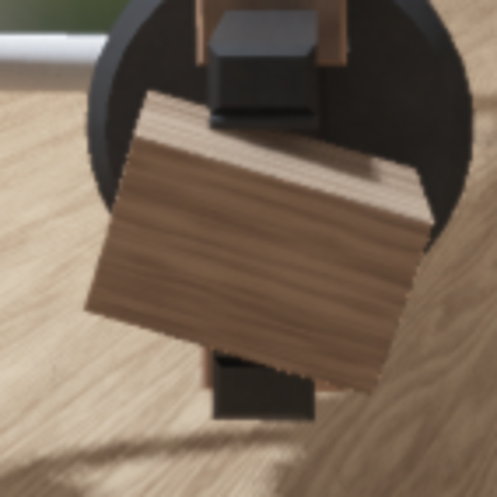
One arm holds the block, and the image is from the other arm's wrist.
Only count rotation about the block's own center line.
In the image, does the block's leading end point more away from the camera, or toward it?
Toward
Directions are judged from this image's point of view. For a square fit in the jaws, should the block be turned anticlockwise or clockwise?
Anticlockwise
